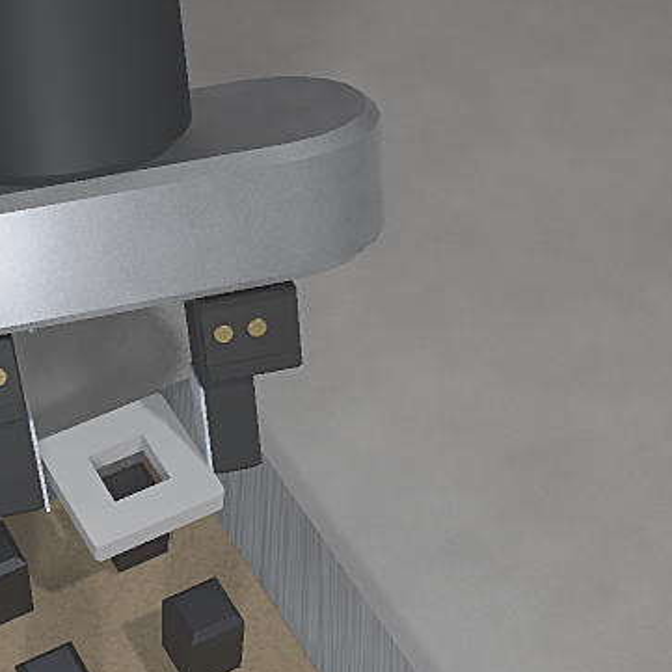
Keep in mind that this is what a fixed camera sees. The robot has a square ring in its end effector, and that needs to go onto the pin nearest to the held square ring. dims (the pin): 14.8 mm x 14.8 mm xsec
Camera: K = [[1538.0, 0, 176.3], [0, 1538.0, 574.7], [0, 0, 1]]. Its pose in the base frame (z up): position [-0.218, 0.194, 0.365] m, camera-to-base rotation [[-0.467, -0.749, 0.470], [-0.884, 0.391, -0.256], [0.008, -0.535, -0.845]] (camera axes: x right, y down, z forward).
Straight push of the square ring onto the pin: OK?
Yes. It's lined up and straight, so push it straight on.

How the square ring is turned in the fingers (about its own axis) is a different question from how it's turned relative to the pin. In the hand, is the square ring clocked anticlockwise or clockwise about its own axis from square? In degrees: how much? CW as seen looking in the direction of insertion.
15 deg anticlockwise

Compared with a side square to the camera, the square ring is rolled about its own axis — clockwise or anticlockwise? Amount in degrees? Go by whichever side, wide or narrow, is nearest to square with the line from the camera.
25 deg anticlockwise

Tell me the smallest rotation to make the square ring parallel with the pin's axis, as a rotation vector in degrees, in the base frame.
[0, 0, 0]

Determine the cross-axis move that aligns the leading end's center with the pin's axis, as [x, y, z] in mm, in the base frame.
[0.0, 0.0, 0.0]

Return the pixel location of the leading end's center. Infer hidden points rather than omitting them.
[129, 483]

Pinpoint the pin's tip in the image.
[129, 488]

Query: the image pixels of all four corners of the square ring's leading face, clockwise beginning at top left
[34, 459], [159, 407], [226, 507], [97, 563]

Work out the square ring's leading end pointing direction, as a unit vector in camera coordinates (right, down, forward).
[0.00, 0.54, 0.84]

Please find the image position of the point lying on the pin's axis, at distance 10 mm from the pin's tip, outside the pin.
[128, 465]

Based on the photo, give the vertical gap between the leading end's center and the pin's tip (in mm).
2

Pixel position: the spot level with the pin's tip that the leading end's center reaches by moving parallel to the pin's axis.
[129, 488]

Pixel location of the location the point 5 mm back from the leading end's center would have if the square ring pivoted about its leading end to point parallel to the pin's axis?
[129, 471]

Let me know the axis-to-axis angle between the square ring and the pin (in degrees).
0
